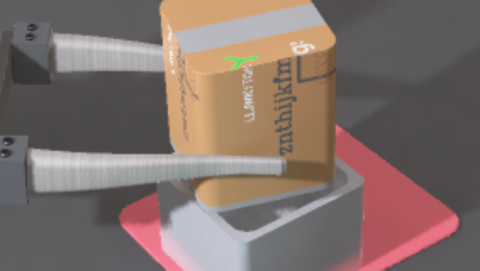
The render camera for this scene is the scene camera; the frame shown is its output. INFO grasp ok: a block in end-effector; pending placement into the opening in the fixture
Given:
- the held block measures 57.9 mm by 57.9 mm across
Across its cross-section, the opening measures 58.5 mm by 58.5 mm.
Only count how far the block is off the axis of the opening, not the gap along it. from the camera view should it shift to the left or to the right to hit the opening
to the right
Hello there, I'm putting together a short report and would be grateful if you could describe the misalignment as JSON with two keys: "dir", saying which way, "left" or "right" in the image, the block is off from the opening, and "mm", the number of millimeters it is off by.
{"dir": "left", "mm": 2.7}
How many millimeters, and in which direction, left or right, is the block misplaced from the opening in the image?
2.7 mm, left
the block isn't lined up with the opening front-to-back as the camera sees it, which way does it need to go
back, away from the camera
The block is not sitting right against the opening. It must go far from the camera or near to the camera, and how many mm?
Far from the camera, by 2.1 mm.
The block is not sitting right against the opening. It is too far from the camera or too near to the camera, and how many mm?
Too near to the camera, by 2.1 mm.
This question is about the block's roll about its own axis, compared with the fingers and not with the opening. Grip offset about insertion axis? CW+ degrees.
-18°
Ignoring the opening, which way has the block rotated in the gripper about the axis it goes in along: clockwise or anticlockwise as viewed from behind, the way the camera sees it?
anticlockwise
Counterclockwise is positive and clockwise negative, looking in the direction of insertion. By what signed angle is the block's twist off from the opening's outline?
-19°
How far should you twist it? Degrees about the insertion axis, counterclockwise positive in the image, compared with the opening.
+19
